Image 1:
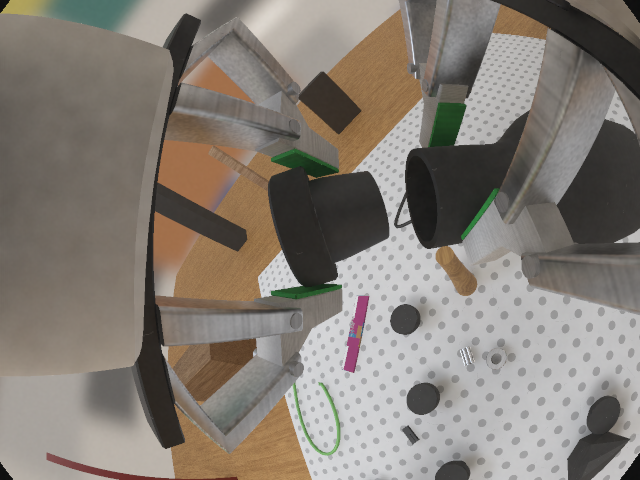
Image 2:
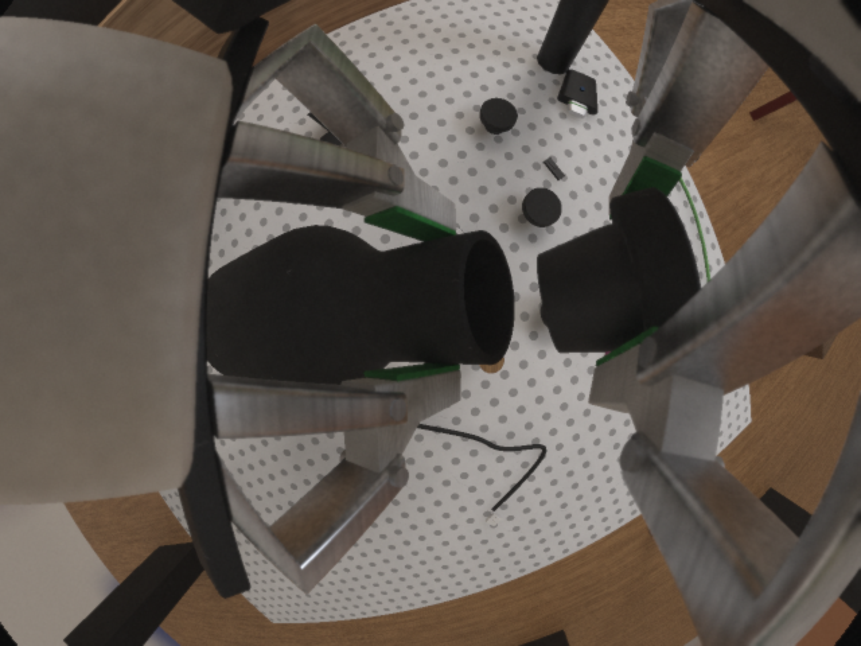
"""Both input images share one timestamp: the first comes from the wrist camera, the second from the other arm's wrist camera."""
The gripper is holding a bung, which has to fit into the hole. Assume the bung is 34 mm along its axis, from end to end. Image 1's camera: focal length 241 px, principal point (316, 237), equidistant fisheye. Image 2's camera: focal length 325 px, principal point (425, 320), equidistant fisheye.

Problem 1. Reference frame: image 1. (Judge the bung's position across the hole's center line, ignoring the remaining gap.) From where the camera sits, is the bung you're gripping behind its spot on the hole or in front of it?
Behind

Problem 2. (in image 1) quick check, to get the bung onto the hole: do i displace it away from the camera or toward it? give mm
toward the camera, 4.2 mm

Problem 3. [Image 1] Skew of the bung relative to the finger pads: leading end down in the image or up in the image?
Up

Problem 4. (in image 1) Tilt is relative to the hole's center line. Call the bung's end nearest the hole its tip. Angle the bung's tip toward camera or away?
toward

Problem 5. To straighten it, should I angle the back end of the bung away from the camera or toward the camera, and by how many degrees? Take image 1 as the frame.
Away from the camera, 3 degrees

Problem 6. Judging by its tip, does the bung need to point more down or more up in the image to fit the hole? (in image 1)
down

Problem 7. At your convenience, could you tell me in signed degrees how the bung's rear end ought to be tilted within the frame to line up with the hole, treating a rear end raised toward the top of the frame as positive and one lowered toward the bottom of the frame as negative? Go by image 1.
+8°
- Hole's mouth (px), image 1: (420, 199)
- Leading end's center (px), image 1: (376, 204)
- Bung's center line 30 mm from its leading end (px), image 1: (298, 229)
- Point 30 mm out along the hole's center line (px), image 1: (338, 210)
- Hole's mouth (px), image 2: (491, 297)
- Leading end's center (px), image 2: (552, 302)
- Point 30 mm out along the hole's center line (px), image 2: (604, 288)
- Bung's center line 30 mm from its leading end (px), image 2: (663, 278)
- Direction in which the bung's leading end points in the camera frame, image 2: [-0.82, 0.19, 0.54]
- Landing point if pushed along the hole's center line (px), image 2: (497, 306)
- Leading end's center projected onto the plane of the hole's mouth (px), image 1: (416, 199)

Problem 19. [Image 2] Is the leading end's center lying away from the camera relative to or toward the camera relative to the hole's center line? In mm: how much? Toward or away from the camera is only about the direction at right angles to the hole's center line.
Away, 3.2 mm

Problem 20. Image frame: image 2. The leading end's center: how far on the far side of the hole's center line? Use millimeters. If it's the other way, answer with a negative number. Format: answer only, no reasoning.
3.2
